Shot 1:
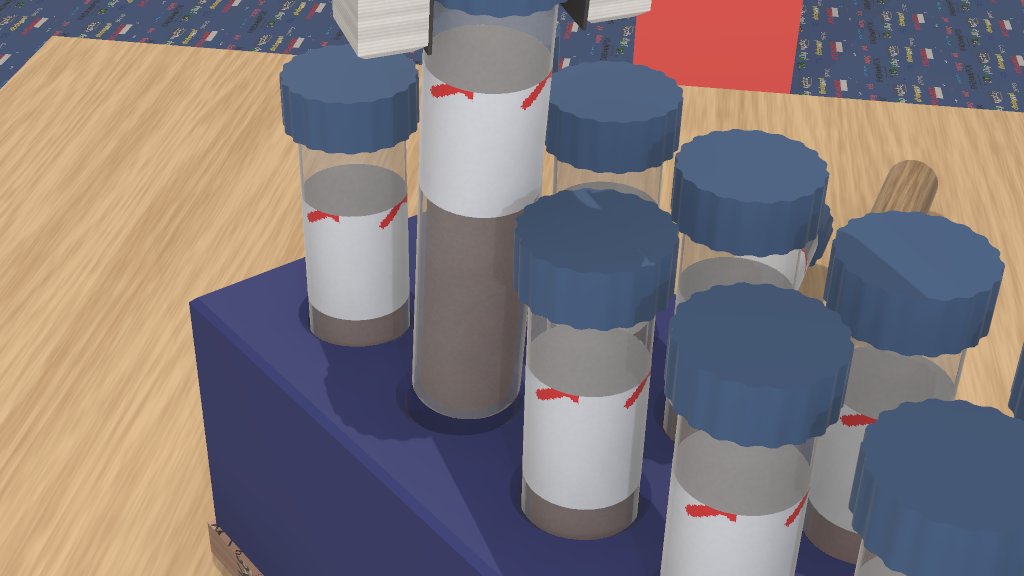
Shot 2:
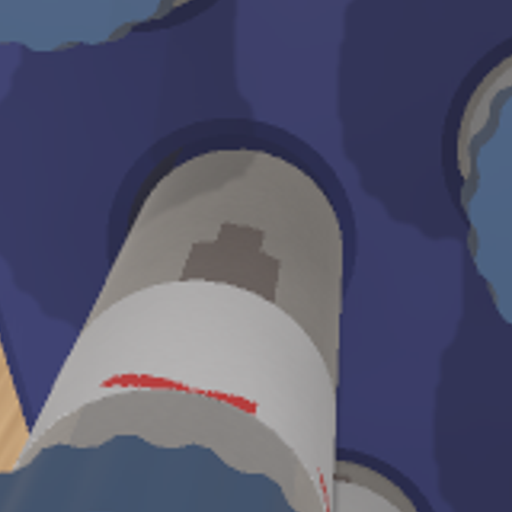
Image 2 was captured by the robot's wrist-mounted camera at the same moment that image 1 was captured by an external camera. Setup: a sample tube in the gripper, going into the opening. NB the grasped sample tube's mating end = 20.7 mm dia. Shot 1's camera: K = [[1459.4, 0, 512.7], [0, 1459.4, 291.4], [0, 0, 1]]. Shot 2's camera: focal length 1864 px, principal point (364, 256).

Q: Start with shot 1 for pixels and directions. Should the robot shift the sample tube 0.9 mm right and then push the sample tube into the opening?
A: No. That move goes the wrong way. Tilt the sample tube's rear end 3° left and 7° away from the camera, pivoting on its leading end. Shift the sample tube 0.9 mm left. Then slide it straight in.
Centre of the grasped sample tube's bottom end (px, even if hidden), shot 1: (466, 384)
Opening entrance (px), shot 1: (461, 393)
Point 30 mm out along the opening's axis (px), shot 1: (461, 262)
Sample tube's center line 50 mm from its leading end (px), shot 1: (480, 171)
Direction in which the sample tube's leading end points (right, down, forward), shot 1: [-0.07, 0.76, 0.65]
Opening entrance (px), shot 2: (231, 242)
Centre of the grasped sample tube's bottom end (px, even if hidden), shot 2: (238, 249)
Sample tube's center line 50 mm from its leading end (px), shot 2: (194, 423)
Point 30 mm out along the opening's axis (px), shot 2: (207, 288)
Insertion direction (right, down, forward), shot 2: [0.00, -0.14, 0.99]
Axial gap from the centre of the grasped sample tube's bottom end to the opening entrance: 2.3 mm
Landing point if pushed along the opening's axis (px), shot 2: (240, 246)
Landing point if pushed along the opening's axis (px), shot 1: (466, 393)
